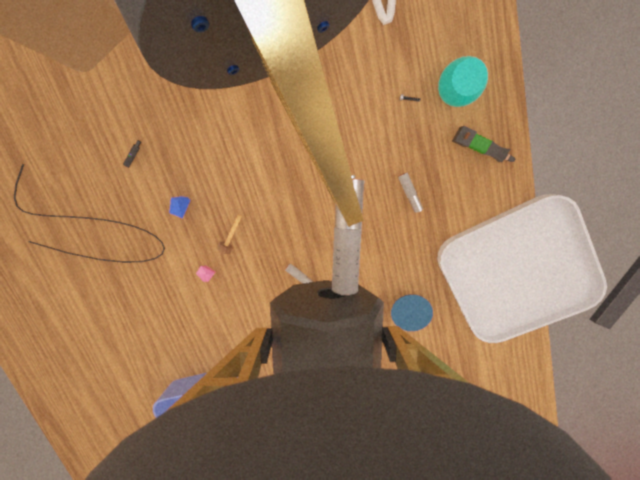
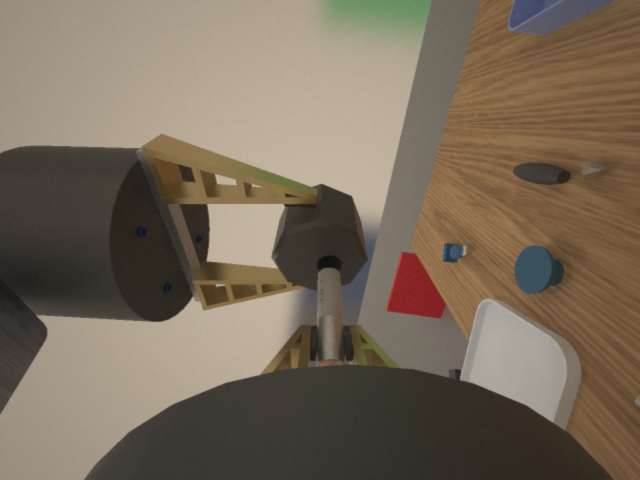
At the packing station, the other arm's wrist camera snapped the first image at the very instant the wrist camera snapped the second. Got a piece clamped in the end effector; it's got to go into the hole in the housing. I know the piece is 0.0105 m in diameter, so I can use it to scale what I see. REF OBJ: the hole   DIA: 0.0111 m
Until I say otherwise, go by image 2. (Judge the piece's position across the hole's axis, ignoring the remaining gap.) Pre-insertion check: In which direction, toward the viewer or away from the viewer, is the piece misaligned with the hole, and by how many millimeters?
Away from the viewer, 5 mm

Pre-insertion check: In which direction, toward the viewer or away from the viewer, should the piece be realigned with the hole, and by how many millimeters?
Toward the viewer, 5 mm

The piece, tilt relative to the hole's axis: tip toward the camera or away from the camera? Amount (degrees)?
Toward, 2 deg

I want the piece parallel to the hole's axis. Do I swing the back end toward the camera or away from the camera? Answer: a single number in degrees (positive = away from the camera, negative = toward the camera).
-2
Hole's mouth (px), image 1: [331, 292]
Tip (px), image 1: [344, 290]
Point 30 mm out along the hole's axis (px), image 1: [331, 219]
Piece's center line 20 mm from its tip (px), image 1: [347, 241]
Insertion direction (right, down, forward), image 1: [0.01, 0.98, 0.21]
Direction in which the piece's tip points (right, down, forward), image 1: [-0.03, 0.98, 0.20]
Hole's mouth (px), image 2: [329, 265]
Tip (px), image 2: [329, 275]
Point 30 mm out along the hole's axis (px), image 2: [330, 319]
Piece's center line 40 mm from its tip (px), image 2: [331, 356]
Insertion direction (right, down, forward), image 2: [0.02, -0.61, 0.79]
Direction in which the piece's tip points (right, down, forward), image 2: [0.01, -0.65, 0.76]
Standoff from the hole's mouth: 1 mm
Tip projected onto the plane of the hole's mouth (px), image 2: [329, 273]
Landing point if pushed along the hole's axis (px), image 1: [344, 292]
